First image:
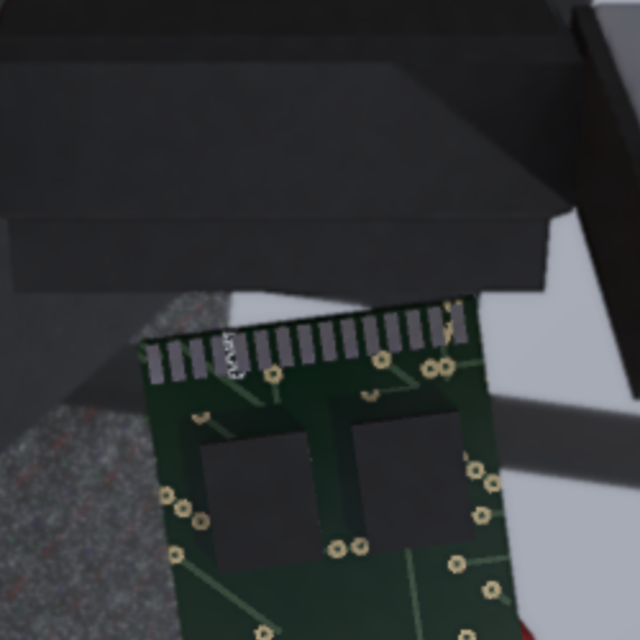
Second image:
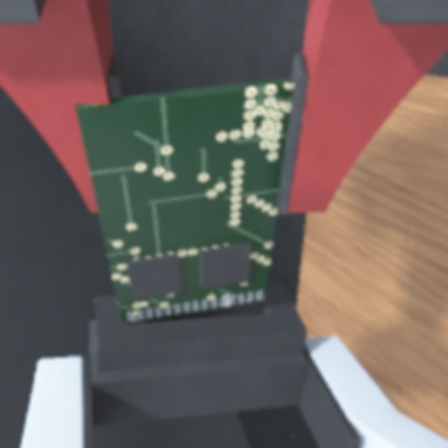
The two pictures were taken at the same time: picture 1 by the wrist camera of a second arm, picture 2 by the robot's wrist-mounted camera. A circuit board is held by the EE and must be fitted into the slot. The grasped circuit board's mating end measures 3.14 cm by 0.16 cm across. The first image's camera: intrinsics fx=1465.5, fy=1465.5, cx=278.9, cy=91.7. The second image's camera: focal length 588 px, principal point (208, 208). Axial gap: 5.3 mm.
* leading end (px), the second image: (193, 308)
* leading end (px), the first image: (306, 318)
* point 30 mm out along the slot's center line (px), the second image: (210, 200)
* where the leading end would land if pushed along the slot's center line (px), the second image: (192, 326)
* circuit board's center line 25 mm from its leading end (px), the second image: (191, 238)
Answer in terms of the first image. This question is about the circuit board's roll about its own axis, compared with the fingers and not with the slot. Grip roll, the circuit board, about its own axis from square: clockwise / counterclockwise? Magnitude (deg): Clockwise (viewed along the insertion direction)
10.4° counterclockwise
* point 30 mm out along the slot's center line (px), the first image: (279, 507)
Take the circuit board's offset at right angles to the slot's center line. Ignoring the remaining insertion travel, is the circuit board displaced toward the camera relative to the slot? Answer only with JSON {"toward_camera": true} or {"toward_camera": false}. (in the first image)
{"toward_camera": true}
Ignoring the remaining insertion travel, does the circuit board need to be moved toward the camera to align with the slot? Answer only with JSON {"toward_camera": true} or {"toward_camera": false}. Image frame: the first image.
{"toward_camera": false}
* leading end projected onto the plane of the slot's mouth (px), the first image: (306, 267)
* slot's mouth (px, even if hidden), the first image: (279, 246)
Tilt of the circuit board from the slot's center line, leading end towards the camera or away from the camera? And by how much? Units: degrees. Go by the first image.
18.0° away
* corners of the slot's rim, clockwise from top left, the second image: (129, 315), (264, 306), (267, 312), (130, 321)
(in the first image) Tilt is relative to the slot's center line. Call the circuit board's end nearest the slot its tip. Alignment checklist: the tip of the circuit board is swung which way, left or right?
left
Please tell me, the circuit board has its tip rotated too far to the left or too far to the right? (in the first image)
Too far to the left.
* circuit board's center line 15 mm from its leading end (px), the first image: (328, 475)
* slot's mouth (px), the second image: (199, 313)
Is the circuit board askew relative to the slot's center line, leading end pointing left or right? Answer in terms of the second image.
right
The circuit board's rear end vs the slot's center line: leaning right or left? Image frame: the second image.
left
